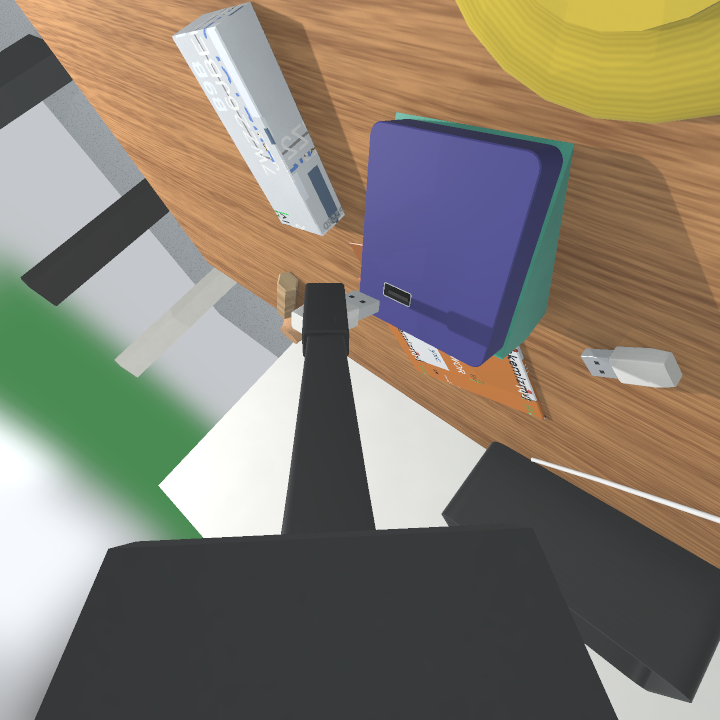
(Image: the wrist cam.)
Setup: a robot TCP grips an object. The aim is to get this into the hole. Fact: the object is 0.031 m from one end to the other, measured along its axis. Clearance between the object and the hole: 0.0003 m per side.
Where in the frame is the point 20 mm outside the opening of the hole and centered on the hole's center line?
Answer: (360, 312)

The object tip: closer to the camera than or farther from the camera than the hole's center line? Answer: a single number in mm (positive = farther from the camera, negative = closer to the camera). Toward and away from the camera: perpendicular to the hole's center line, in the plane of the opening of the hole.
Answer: +3.9

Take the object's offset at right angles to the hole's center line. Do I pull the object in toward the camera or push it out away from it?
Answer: Pull it in toward the camera, 3.9 mm.

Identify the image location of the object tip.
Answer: (367, 300)

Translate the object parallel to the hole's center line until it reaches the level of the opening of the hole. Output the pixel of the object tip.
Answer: (387, 291)

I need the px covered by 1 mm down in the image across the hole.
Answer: 2.7

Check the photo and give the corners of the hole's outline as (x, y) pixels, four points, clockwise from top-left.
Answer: (385, 282), (410, 294), (409, 306), (383, 294)

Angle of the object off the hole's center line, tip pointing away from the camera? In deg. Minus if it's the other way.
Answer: +3

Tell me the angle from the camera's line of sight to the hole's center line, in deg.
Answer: 44°

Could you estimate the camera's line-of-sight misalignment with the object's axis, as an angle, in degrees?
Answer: 45°

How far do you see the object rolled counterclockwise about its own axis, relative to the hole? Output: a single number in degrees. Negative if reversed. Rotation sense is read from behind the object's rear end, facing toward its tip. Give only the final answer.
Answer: +2

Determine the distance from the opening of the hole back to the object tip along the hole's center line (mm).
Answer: 11.5 mm

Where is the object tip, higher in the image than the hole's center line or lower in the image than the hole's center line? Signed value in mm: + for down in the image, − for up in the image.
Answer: -2.7

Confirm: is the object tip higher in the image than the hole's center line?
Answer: Yes

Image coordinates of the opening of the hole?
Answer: (396, 294)

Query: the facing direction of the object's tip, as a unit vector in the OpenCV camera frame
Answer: [0.67, -0.36, 0.65]

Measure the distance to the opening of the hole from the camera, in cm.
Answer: 16.0 cm
